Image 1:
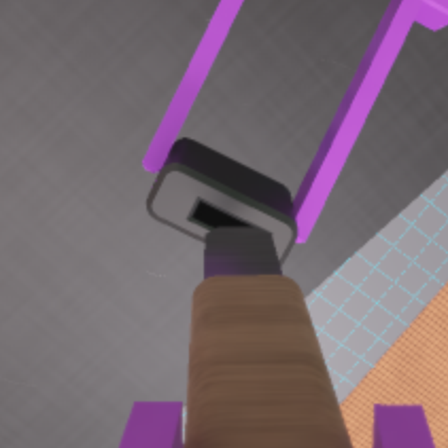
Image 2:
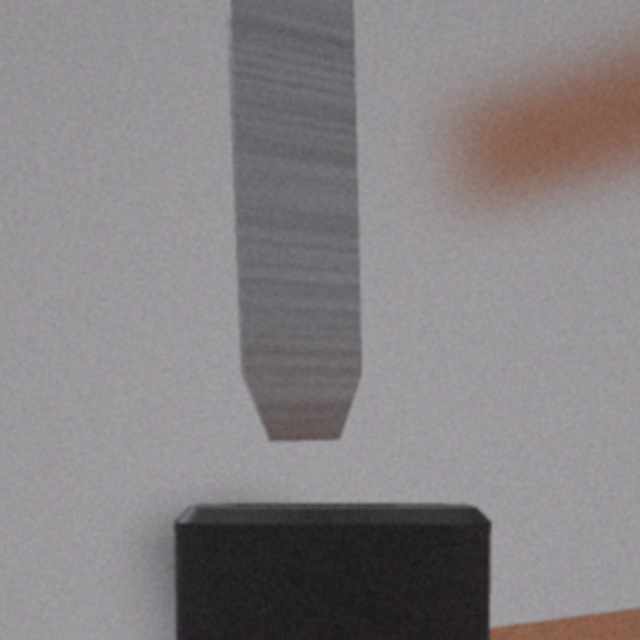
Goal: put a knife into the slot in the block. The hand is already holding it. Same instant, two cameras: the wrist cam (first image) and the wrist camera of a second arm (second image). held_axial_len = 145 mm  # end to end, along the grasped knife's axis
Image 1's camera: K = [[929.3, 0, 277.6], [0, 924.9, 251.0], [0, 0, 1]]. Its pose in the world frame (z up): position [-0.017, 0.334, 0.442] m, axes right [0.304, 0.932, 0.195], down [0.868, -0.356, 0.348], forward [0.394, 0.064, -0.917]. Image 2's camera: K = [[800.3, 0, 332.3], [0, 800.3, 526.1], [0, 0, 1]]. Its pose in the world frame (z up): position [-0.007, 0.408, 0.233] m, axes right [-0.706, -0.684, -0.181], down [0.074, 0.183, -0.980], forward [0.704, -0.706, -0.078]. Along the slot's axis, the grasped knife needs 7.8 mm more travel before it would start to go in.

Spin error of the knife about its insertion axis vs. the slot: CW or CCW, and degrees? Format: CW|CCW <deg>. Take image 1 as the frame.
CCW 27
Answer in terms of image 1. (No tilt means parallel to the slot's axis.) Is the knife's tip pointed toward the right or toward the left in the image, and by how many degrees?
Toward the left, 2°
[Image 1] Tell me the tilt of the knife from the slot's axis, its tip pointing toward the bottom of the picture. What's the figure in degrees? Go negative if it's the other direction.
1
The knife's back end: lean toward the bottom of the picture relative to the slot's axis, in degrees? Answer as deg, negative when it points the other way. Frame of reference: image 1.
-1
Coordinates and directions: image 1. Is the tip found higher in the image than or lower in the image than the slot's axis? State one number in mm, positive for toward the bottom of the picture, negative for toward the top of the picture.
-1.5
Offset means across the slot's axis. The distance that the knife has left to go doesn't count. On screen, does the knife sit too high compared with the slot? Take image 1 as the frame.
Yes
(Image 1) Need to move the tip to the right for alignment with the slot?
No
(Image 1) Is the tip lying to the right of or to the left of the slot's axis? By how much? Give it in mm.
Right, 1.9 mm
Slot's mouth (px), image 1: [229, 226]
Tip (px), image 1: [237, 228]
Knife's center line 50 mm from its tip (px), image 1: [245, 292]
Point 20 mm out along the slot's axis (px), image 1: [228, 248]
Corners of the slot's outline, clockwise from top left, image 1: [199, 201], [267, 234], [259, 251], [190, 218]
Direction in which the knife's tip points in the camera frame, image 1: [-0.07, -0.26, 0.96]
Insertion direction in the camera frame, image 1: [-0.03, -0.28, 0.96]
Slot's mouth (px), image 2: [314, 505]
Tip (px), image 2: [305, 441]
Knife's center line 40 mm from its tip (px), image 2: [294, 89]
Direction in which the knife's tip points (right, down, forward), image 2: [0.03, 0.99, 0.11]
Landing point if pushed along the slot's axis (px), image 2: [305, 506]
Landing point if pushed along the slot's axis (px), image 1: [237, 220]
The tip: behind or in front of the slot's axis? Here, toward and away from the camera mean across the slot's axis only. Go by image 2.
In front
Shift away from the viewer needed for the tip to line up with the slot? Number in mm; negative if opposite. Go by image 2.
2.2
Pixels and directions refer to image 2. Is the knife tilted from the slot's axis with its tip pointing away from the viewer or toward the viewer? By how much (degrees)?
Away, 2 degrees
